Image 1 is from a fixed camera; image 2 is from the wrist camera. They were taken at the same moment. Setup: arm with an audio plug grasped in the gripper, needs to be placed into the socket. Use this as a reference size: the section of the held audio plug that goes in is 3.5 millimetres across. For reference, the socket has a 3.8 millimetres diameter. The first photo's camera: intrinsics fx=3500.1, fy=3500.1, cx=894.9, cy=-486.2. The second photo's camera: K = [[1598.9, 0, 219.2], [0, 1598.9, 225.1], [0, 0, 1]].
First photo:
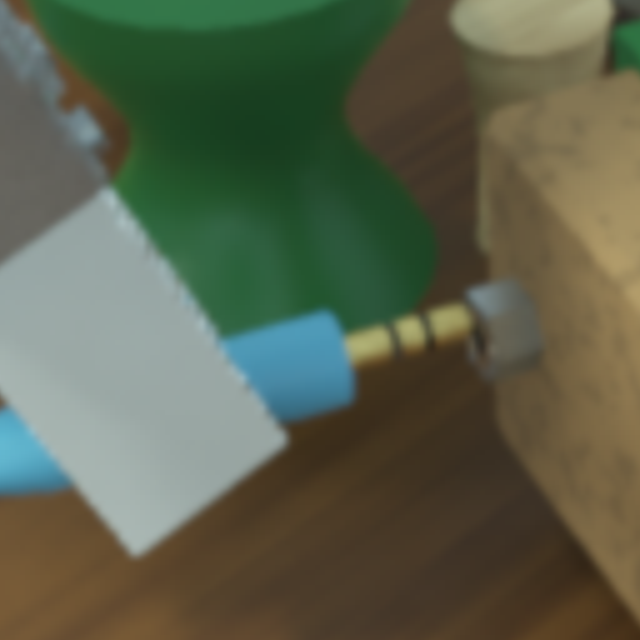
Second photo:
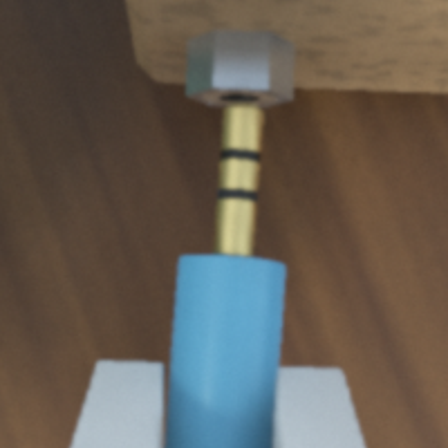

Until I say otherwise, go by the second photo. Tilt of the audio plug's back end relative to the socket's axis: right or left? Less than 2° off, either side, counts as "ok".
left
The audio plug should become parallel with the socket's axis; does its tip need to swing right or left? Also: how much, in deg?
left, 2°
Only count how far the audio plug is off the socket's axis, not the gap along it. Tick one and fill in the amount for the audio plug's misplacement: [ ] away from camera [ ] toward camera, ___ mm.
Toward camera, 3 mm
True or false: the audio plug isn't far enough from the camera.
True
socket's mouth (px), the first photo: [478, 338]
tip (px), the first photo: [467, 319]
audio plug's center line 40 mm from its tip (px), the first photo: [81, 431]
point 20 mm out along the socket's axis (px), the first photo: [294, 400]
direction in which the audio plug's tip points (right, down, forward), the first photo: [0.88, -0.17, 0.44]
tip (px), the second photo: [244, 105]
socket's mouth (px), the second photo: [239, 98]
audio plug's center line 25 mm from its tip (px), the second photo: [223, 388]
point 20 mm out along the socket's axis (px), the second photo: [232, 318]
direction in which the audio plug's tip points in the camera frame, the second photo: [0.08, -0.99, 0.13]
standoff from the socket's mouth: 1 mm
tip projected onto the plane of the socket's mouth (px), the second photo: [244, 91]
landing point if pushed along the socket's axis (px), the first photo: [478, 315]
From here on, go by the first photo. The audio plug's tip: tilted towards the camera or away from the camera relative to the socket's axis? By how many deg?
towards, 1°
